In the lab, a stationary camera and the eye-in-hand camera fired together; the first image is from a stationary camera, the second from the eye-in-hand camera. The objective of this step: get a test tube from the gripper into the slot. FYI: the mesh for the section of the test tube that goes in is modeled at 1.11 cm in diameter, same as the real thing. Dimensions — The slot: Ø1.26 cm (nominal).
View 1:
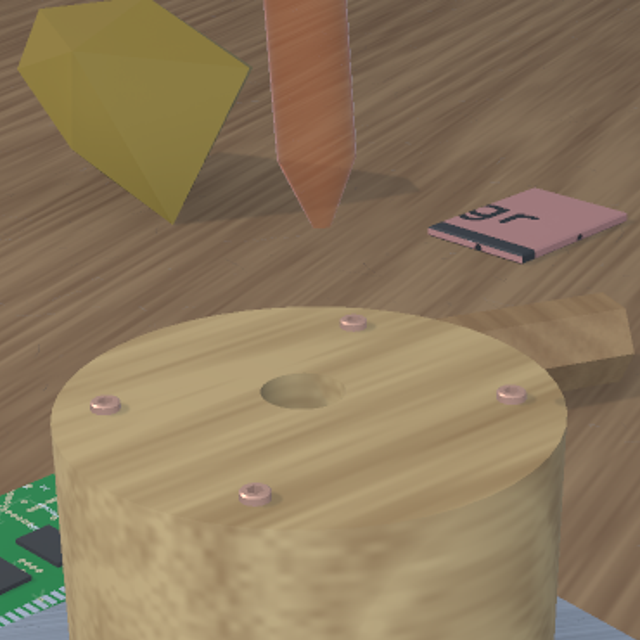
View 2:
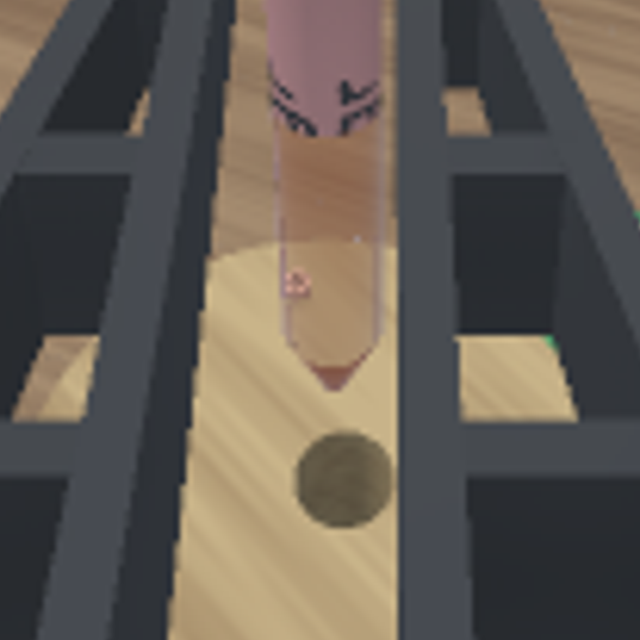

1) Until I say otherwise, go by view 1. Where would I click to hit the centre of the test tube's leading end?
(321, 225)

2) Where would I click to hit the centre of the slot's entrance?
(303, 390)

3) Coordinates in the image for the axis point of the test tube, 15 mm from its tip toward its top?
(314, 120)

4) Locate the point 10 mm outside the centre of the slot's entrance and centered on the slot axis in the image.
(302, 328)

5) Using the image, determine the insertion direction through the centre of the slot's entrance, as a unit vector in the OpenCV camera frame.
[0.00, 0.90, 0.44]

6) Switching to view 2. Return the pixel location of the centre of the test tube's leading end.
(334, 380)

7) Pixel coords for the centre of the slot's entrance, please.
(344, 478)

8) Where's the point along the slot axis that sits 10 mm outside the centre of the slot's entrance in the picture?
(341, 433)

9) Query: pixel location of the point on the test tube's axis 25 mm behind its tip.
(330, 229)

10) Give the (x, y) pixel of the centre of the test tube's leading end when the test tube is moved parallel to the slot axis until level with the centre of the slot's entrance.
(342, 502)

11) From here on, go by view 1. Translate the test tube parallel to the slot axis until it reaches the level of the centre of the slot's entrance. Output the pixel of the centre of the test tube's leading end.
(323, 391)

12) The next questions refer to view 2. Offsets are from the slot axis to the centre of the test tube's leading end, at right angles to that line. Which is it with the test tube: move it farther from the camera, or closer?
Move it farther from the camera, 3.0 mm.

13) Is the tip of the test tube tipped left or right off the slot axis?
left

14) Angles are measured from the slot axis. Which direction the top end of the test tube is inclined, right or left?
It is inclined to the right.

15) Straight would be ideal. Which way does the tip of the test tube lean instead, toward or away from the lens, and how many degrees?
Toward the lens, 3°

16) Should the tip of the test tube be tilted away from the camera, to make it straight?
Yes

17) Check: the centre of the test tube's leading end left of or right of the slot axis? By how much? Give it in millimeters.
0.4 mm left

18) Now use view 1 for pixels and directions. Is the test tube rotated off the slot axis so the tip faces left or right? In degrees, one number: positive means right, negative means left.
3

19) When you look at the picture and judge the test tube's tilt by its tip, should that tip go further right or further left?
The tip should go further left.
